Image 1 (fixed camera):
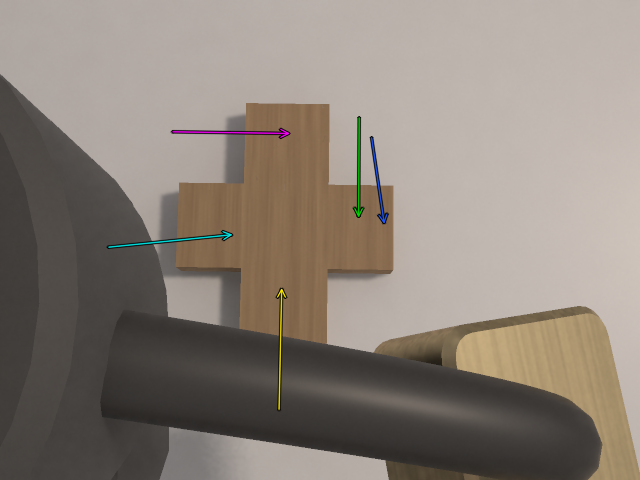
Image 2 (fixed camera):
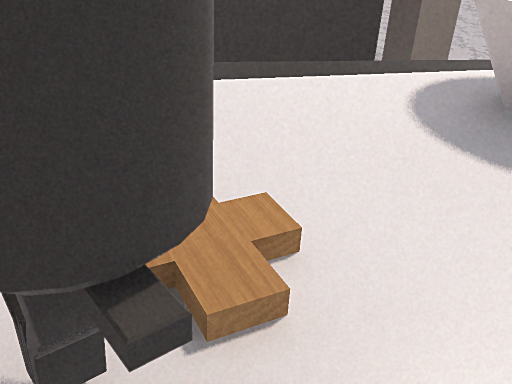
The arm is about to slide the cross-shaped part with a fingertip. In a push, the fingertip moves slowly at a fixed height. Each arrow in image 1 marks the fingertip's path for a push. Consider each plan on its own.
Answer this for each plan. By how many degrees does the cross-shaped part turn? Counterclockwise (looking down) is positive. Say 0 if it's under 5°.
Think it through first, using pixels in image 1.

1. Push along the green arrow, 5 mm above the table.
Center of mass: [286, 228]
Path: [359, 117] to [358, 216]
Looking along the push, its line passes 23 mm left of the center of mass.
Pushing on the left turns it clockwise.
Answer: -17

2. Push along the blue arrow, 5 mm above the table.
Center of mass: [286, 228]
Path: [371, 137] to [384, 222]
Looking along the push, its line passes 31 mm left of the center of mass.
Pushing on the left turns it clockwise.
Answer: -23
